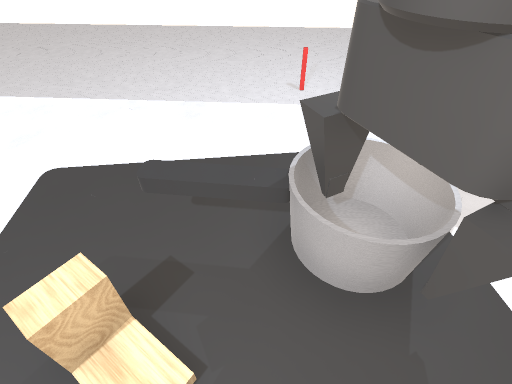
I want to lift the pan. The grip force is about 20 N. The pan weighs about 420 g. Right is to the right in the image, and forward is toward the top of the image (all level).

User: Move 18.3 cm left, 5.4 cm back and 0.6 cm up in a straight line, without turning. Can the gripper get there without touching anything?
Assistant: No
